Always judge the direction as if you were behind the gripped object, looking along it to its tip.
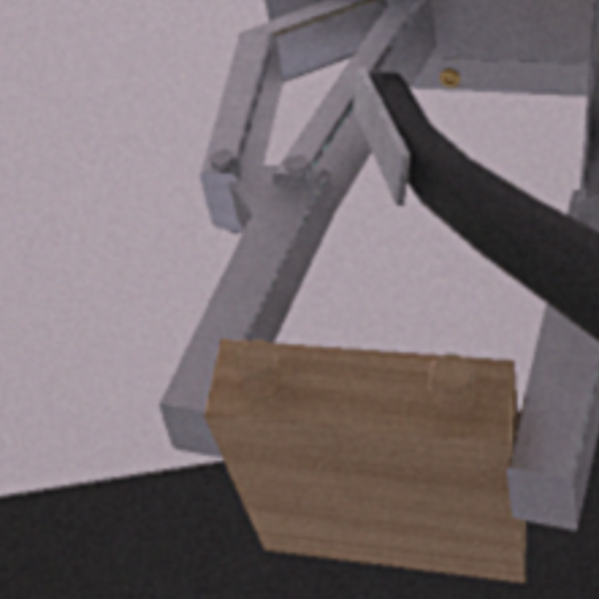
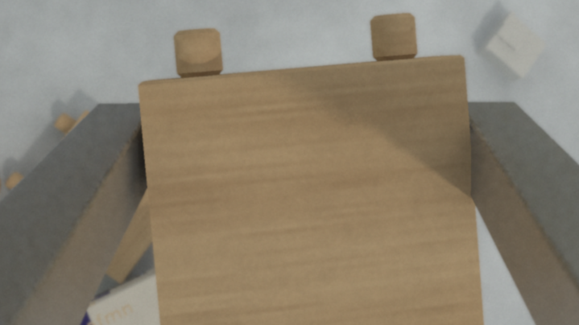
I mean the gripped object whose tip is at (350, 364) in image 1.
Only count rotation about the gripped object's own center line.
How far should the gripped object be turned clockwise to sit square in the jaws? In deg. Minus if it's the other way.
-7
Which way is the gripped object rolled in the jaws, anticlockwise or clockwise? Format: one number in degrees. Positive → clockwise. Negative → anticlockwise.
7
